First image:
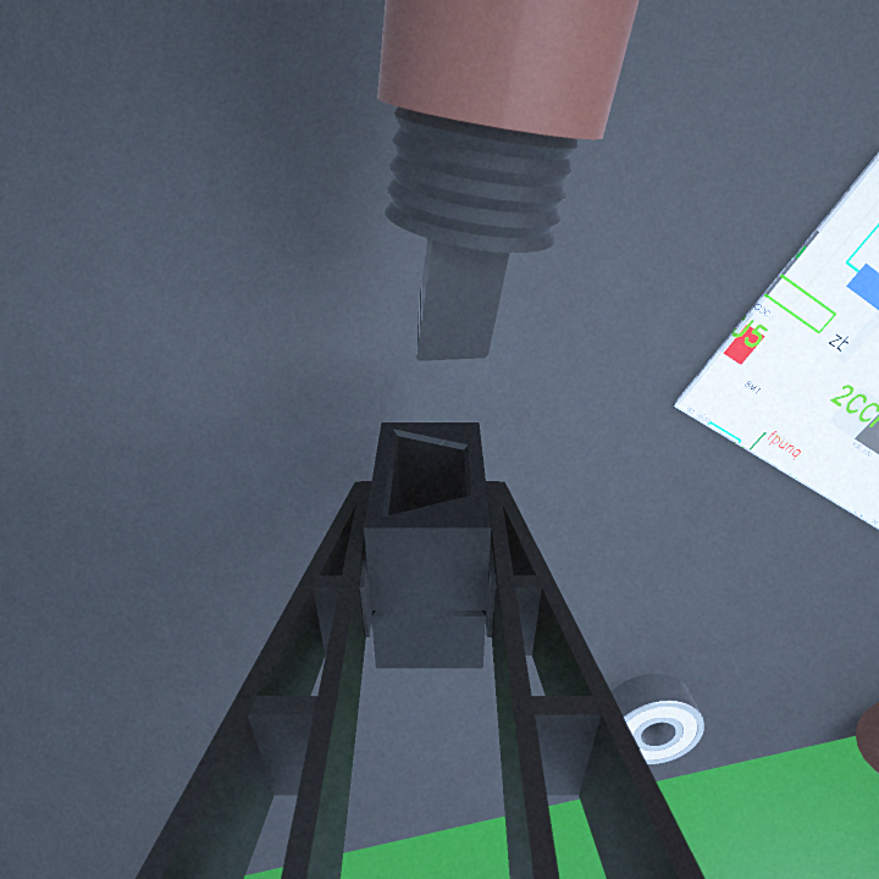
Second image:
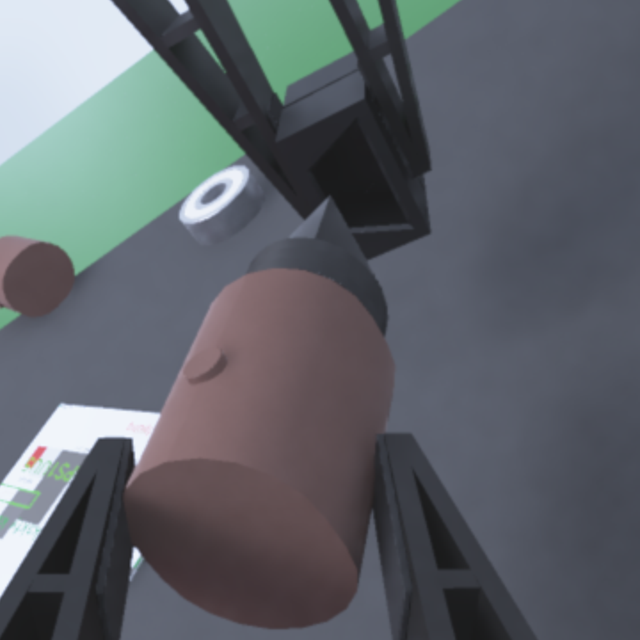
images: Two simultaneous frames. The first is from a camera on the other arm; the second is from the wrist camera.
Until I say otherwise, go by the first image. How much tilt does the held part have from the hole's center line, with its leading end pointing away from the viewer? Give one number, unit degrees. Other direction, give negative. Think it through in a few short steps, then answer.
If it were straight, the held part would be seen about 68° from end-on
It's seen about 68° from end-on
Its rear end leans 68 - 68 = 0°
Final answer: 0

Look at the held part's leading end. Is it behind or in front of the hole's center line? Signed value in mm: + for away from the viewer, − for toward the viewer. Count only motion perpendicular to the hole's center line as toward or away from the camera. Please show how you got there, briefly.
The first image: leading end at (450, 336), hole at (429, 468)
The second image: leading end at (332, 251), hole at (355, 189)
Let g be the gap along the axis, d the offset away from the first image's camera, and s the offset to the right in the first image
s ≈ 3.4 mm
In the first image it looks 19.3 mm out along the axis: 0.83 g + 0.56 d - 0.01 s = 19.3
In the second image it looks 10.7 mm out along the axis: 0.43 g + 0.81 d + 0.41 s = 10.7
Solving: g = 24.2 mm, d = -1.4 mm
Final answer: -1.4

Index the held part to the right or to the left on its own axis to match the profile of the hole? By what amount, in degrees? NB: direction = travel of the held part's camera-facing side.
1 deg left

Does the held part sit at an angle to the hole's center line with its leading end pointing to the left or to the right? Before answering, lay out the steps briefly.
Leading end at (450, 336)
30 mm back along its center line: (489, 106)
If it were straight, that would be at (453, 103)
The difference has a component of 36.8 px to the right
At about 8.28 px/mm, that's 36.8 / 8.28 = 4.4 mm
Its rear end leans asin(4.4 / 30) = 8° that way, so its leading end points to the left
Final answer: Left

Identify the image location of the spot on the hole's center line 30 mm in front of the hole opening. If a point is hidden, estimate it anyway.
(427, 295)

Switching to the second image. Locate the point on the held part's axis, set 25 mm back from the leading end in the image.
(305, 338)

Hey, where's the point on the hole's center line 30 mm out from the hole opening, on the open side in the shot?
(353, 266)

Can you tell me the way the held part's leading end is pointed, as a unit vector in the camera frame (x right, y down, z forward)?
[0.24, -0.64, 0.73]

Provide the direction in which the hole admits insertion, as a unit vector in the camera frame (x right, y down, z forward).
[0.11, -0.60, 0.79]

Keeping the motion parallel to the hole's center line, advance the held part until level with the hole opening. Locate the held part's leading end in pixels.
(336, 190)

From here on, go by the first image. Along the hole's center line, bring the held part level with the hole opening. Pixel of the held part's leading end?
(449, 472)
